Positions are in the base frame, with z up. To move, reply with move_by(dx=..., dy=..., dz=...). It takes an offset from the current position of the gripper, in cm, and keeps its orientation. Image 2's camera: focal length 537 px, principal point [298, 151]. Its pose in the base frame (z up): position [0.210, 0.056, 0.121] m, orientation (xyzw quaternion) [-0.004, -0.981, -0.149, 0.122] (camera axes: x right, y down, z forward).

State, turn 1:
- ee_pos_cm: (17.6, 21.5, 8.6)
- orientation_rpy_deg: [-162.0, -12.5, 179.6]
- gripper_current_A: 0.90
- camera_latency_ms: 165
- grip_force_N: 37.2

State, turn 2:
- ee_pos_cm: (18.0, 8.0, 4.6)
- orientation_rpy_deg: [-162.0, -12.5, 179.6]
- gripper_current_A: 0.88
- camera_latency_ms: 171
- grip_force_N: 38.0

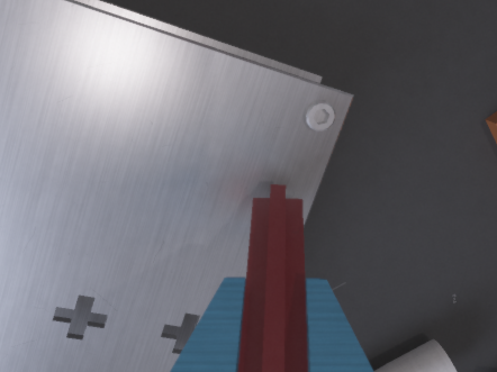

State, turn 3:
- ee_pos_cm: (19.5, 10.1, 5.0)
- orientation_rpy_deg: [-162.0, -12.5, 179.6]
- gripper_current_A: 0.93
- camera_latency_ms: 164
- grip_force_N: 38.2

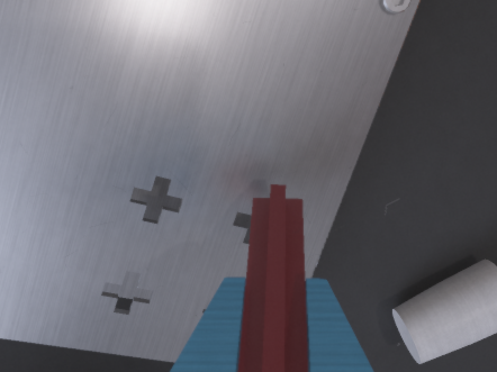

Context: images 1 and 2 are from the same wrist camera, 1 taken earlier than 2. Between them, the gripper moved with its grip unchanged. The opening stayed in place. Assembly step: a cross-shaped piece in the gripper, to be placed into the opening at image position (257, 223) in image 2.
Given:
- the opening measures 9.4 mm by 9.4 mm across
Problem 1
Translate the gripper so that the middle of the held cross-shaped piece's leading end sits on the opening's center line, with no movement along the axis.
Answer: move_by(dx=0.3, dy=0.7, dz=0.0)

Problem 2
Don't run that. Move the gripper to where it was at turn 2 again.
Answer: move_by(dx=-1.5, dy=-2.1, dz=-0.4)

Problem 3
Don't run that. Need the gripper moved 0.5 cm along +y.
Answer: move_by(dx=0.0, dy=0.5, dz=0.0)
